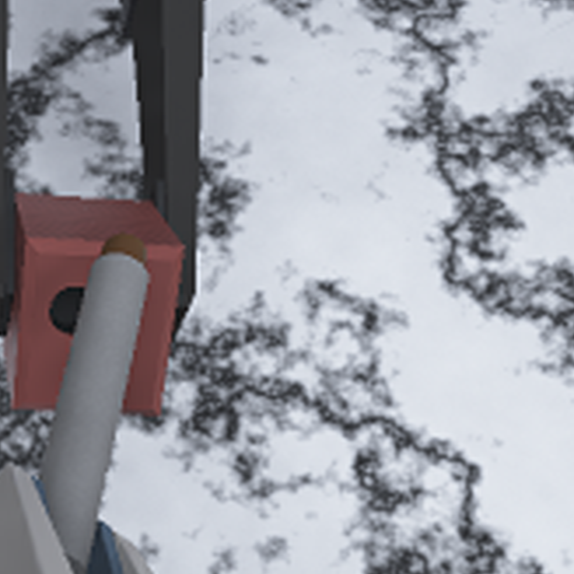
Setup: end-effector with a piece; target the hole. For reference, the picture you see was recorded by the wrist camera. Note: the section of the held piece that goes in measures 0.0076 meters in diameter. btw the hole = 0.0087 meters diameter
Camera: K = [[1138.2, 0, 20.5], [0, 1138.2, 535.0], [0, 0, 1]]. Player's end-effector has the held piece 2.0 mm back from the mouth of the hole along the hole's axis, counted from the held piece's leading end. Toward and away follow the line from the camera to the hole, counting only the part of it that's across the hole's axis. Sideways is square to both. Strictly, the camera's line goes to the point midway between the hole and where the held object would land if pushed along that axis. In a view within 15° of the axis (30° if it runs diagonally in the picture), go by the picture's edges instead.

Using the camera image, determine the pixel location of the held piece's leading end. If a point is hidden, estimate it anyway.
(125, 250)

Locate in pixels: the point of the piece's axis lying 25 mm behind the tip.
(99, 361)

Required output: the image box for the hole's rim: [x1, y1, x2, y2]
[49, 286, 99, 335]

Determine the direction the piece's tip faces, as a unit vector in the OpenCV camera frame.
[0.21, -0.82, 0.54]

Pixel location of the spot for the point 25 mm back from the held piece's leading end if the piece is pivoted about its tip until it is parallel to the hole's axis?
(149, 294)

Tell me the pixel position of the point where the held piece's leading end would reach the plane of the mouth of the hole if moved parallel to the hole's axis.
(123, 247)

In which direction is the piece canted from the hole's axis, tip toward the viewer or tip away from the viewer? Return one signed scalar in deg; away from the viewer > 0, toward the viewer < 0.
-20

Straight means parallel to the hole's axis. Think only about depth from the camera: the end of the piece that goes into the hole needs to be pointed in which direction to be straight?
Away from the camera

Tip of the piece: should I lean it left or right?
Left.

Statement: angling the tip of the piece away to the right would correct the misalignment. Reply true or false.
false

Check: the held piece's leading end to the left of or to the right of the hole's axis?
Right

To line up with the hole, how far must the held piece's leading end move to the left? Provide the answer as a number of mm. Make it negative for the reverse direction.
11.8

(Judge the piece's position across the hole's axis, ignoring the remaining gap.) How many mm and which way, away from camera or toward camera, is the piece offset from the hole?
6.4 mm toward the camera.

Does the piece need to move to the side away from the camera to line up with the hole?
Yes
